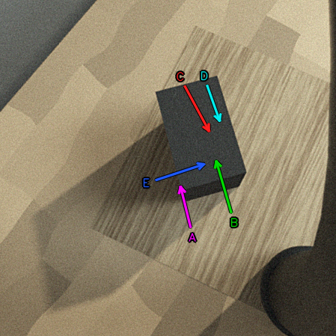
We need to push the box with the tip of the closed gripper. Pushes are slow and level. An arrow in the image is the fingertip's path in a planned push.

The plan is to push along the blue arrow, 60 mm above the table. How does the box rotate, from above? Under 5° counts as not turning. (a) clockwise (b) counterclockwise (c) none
b
